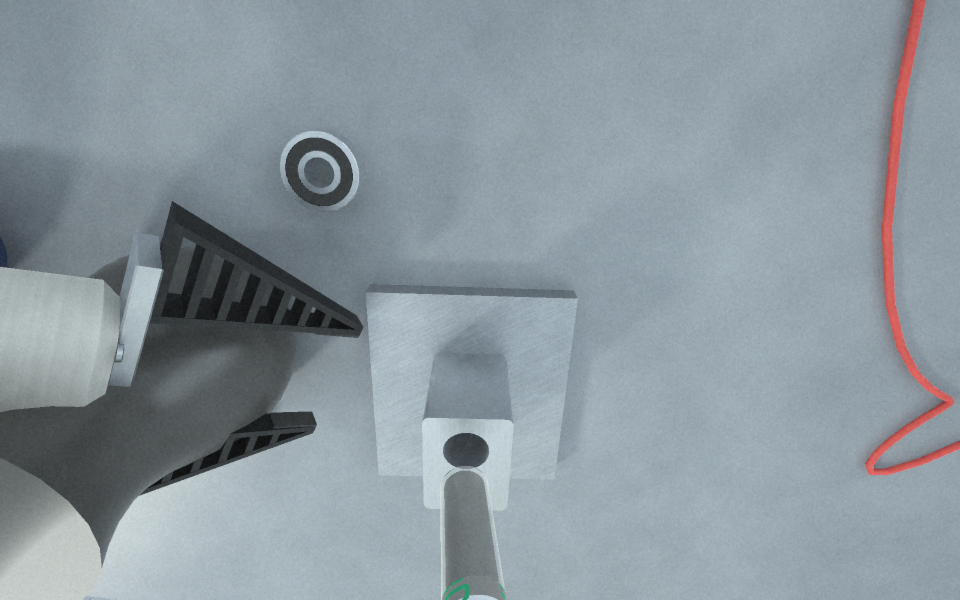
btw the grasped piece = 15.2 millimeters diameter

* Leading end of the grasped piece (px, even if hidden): [464, 484]
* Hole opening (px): [466, 451]
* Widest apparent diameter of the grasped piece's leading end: 43 px
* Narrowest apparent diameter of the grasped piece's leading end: 36 px
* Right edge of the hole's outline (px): [489, 452]
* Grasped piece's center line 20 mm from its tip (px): [468, 530]
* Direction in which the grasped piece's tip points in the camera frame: [-0.09, -0.26, 0.96]
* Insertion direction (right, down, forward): [0.00, -0.40, 0.91]
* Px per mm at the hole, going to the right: 2.8
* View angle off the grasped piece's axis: 37 deg
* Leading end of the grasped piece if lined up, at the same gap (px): [464, 486]
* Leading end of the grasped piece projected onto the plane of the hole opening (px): [465, 449]
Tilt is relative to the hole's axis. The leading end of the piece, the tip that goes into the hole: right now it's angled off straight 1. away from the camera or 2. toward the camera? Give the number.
1
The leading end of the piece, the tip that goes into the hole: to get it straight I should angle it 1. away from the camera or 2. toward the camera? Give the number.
2
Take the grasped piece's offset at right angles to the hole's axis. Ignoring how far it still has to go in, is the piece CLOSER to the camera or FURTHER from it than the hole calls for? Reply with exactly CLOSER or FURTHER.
CLOSER
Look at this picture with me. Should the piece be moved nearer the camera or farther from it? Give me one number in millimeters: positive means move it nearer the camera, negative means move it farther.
-0.9 mm
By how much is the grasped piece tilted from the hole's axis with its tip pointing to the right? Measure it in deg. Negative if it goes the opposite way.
-5
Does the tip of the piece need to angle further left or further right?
Further right
